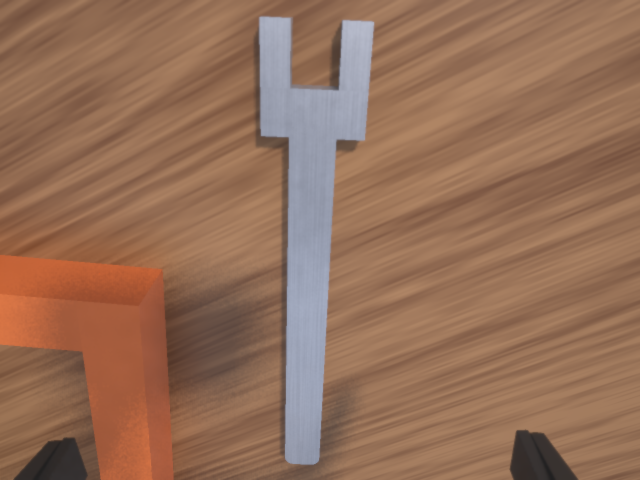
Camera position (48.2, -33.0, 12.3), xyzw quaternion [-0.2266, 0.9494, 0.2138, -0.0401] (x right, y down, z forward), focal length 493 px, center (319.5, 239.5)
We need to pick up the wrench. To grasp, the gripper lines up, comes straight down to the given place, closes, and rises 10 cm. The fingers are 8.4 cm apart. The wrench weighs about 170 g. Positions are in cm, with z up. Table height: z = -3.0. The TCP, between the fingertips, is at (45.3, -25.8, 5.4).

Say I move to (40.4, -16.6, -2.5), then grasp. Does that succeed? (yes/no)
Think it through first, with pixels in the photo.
Open fingertips: (221, 479) and (417, 476)
Their height above the table: 0.5 cm
Way in: clear.
Between the pads: nothing. They close 0.6 cm to the side of it.
Answer: no

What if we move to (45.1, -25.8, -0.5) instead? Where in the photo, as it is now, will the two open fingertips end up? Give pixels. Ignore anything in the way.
(178, 299) and (454, 292)

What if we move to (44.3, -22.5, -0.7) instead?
(169, 378) and (418, 373)
